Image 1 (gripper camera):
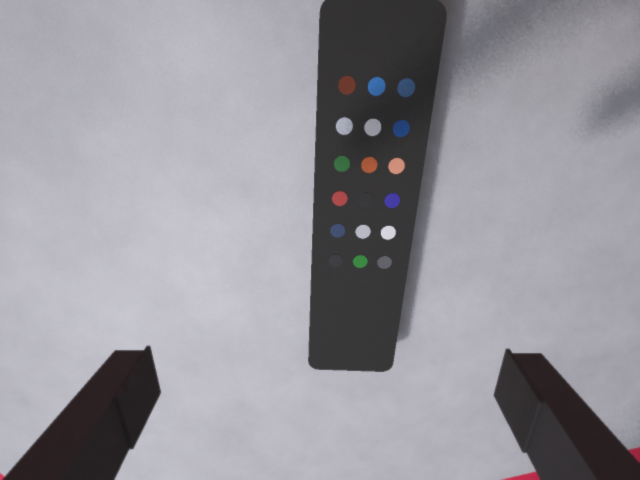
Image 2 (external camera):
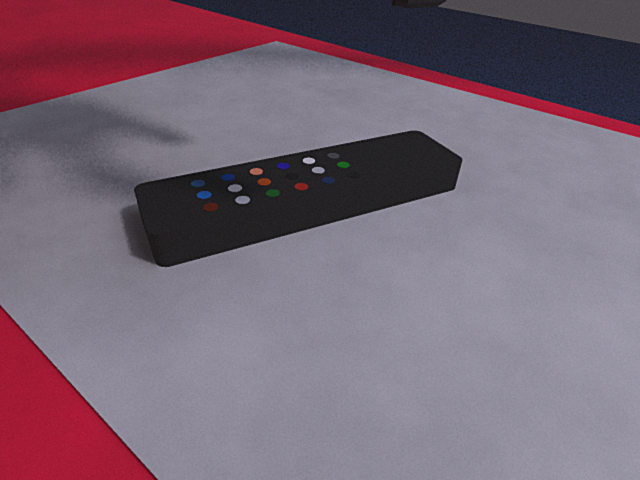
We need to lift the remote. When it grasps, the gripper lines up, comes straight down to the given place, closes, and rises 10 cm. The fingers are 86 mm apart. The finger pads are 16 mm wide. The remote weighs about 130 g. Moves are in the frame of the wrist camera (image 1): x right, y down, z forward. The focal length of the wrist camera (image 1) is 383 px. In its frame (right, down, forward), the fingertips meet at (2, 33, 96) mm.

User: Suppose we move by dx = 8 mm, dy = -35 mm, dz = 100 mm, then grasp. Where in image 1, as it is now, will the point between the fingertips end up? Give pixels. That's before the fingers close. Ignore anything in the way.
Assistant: (338, 235)

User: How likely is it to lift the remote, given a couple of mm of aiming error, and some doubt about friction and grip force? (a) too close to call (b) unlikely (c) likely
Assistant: c
